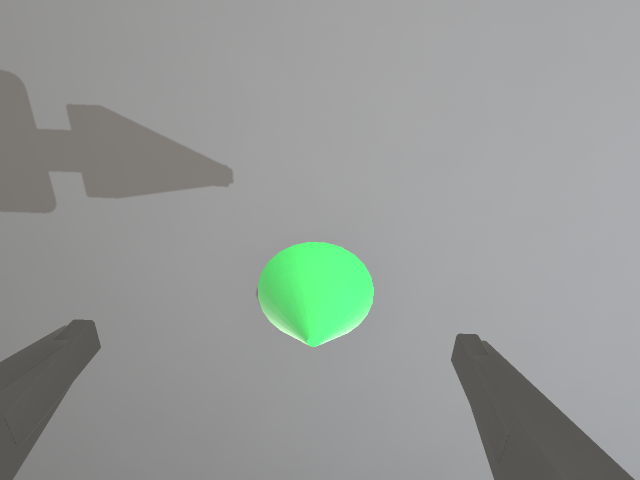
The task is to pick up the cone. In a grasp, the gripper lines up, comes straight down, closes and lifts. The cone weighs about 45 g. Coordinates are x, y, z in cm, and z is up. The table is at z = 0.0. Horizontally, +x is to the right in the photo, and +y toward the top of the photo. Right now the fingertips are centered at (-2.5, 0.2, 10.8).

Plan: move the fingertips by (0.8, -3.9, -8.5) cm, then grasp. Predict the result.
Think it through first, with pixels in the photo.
Open fingertips: (230, 288) and (405, 294)
Their height above the table: 2.3 cm
Way in: clear.
The fingers overlap it by 0.2 cm from their tips.
They only catch its edge, so the first finger pushes it aside.
Answer: A finger catches its edge, and pushes it aside.
